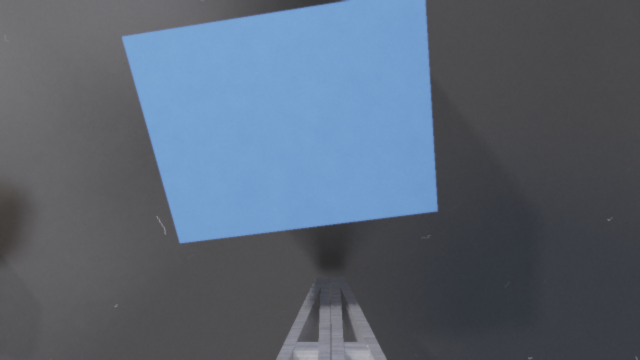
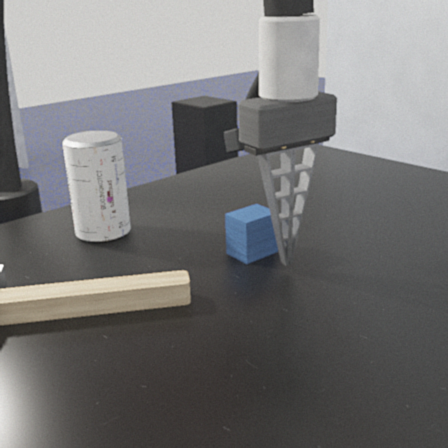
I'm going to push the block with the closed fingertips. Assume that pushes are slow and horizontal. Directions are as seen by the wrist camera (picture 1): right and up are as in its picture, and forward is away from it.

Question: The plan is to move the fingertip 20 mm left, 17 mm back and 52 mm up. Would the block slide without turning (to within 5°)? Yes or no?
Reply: No
